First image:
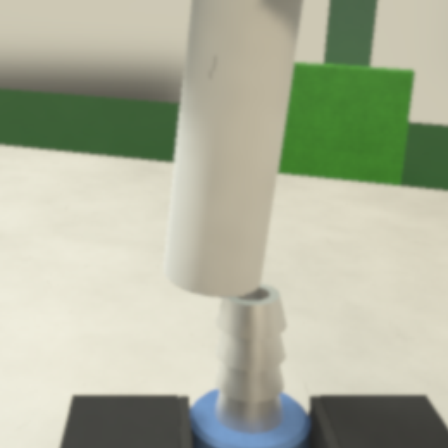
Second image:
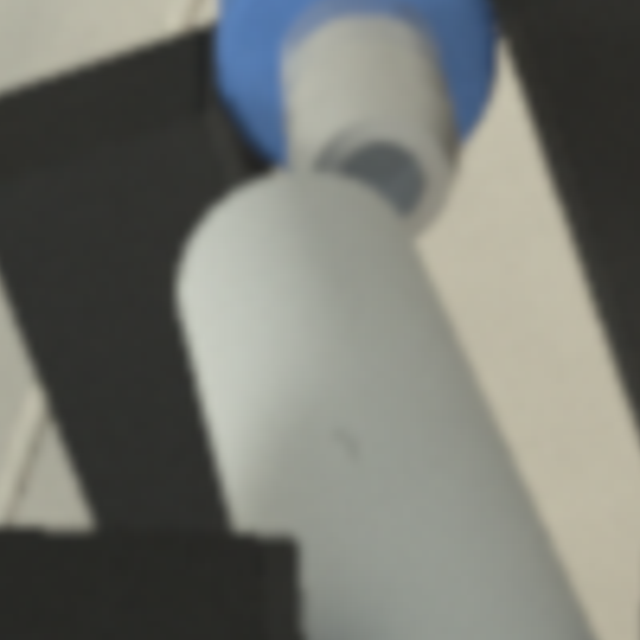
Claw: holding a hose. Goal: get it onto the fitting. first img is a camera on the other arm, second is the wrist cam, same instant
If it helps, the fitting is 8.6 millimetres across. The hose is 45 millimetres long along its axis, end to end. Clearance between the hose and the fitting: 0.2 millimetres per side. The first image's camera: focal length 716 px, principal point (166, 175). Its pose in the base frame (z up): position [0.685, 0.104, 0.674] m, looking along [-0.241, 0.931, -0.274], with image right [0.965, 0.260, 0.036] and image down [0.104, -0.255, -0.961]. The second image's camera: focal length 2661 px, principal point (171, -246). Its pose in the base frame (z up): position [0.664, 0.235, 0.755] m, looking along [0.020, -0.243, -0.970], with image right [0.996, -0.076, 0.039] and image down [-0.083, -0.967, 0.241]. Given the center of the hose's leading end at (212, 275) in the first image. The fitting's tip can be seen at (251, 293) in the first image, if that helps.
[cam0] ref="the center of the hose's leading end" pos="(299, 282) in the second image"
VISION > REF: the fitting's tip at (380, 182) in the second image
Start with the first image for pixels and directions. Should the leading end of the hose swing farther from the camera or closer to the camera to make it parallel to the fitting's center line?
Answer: Closer
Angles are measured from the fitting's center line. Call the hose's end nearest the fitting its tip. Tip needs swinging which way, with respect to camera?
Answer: Toward the camera.
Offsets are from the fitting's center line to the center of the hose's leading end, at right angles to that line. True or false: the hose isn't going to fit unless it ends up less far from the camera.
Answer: False
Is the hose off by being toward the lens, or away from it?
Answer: Toward the lens, 2.6 mm.
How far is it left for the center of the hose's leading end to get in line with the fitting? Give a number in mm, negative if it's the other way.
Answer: -4.7
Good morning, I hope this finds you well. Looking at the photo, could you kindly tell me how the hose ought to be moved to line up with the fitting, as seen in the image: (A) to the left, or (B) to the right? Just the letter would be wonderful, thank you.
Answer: B
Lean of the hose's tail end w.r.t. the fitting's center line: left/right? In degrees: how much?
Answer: Right, 6.3°
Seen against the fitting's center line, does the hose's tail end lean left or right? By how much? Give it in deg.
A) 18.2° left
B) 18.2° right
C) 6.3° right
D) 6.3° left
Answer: C
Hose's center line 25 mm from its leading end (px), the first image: (239, 61)
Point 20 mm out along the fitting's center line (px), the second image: (413, 376)
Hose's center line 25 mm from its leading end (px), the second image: (400, 569)
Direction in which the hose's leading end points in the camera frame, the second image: [-0.11, -0.24, 0.96]
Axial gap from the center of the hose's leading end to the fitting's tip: 3.2 mm
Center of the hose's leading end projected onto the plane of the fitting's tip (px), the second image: (297, 253)
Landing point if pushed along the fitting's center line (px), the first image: (211, 301)
